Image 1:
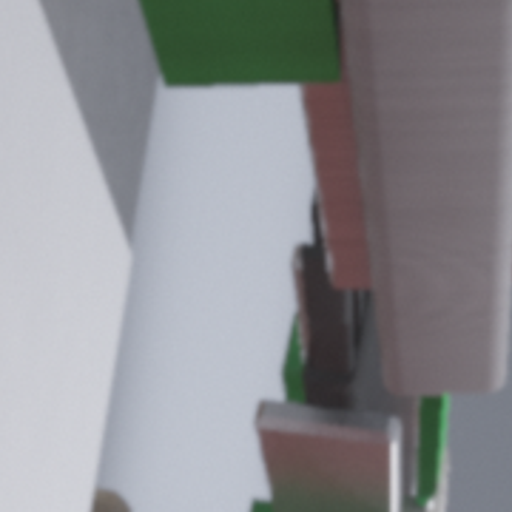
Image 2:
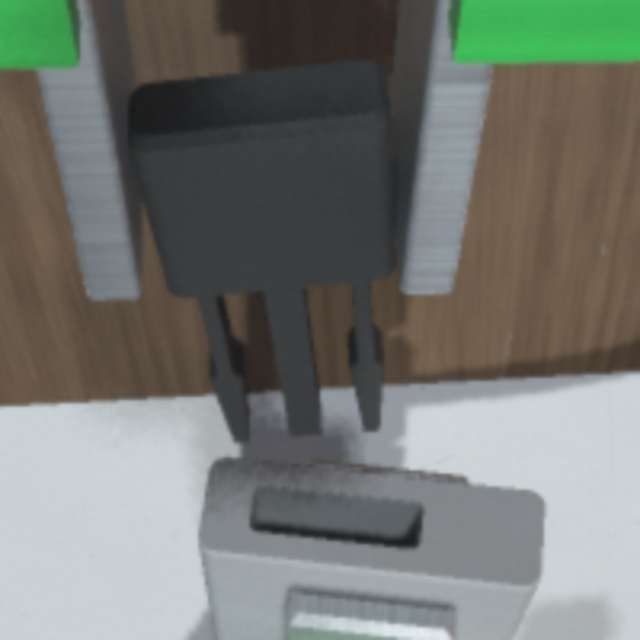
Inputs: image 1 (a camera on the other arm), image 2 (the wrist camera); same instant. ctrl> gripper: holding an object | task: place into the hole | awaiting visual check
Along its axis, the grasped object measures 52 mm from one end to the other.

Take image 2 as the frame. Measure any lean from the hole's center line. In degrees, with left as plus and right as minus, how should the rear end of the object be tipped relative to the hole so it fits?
-6°
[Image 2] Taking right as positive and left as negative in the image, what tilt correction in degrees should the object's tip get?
-6°
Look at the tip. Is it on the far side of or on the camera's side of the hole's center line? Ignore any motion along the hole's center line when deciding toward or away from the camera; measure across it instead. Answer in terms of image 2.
Far side
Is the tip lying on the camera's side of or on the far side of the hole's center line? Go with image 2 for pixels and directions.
Far side
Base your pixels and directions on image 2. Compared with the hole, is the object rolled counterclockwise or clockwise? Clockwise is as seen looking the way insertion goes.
Counterclockwise
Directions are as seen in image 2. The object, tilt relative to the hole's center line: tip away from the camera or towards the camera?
Towards
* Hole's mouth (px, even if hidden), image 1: [437, 219]
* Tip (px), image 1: [336, 196]
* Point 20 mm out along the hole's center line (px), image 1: [440, 317]
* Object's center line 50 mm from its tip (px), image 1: [345, 380]
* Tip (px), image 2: [305, 418]
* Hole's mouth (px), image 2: [336, 516]
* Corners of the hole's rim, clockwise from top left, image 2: [255, 482], [424, 501], [419, 550], [247, 531]
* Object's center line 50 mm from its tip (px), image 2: [258, 114]
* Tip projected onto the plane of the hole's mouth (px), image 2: [305, 423]
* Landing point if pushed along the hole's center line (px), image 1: [334, 189]
